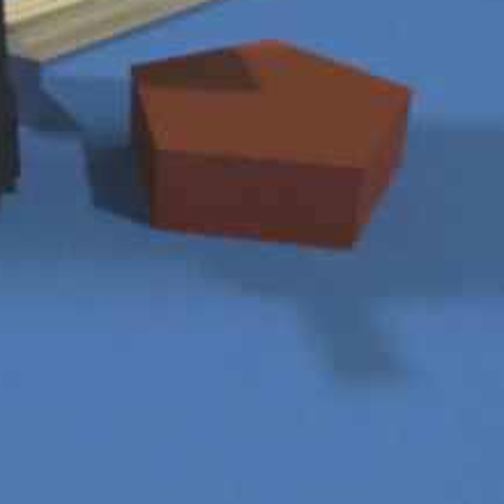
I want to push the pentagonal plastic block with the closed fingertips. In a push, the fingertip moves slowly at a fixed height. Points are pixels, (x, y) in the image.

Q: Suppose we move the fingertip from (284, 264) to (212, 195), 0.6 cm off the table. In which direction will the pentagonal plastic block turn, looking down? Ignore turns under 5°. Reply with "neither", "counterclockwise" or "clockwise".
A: clockwise
